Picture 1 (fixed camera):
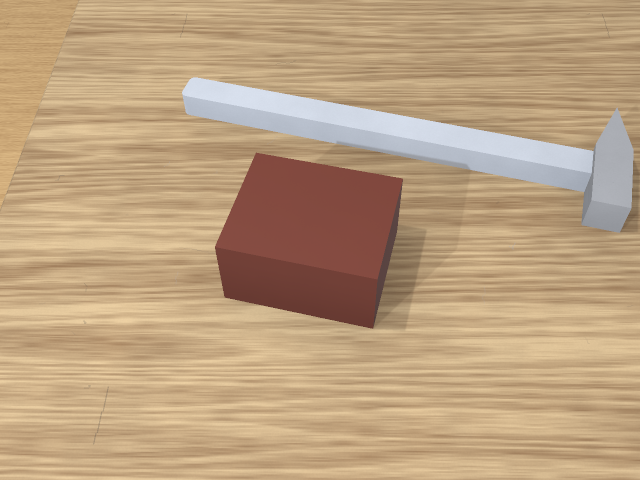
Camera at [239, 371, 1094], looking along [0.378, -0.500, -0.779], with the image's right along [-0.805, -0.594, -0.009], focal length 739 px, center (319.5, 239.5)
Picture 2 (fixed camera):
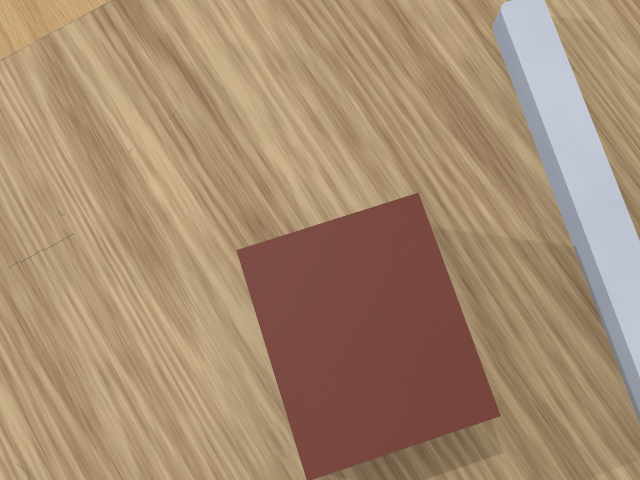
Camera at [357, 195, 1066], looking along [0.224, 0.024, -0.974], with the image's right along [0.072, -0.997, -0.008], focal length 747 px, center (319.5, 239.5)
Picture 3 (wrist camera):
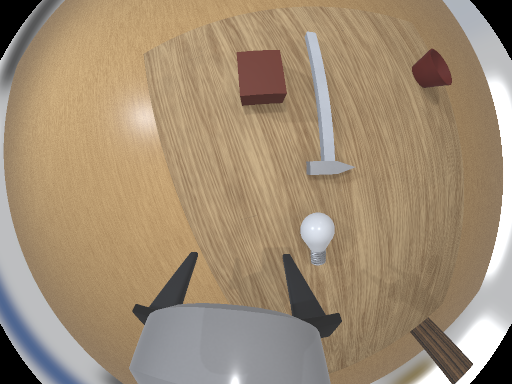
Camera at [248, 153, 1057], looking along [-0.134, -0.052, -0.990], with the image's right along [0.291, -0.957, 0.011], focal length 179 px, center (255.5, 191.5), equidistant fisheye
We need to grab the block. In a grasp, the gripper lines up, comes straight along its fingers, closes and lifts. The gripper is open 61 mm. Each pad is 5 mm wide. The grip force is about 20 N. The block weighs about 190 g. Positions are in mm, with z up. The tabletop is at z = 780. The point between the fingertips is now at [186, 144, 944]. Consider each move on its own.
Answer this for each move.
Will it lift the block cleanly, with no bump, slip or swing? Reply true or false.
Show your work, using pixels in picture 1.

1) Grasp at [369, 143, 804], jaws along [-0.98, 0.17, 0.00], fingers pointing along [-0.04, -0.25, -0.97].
Open fingertips: [340, 168] and [425, 230]
Their height above the table: 24 mm
Way in: clear.
The fingers overlap it by 19 mm from their tips.
They meet a corner or a slope.
That's too steep for friction to hold.
Answer: false

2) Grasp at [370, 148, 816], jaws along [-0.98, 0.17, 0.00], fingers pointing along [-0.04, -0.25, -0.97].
Open fingertips: [334, 157] and [420, 220]
Their height above the table: 36 mm
Way in: clear.
The fingers overlap it by 7 mm from their tips.
They meet a corner or a slope.
That's too steep for friction to hold.
Answer: false
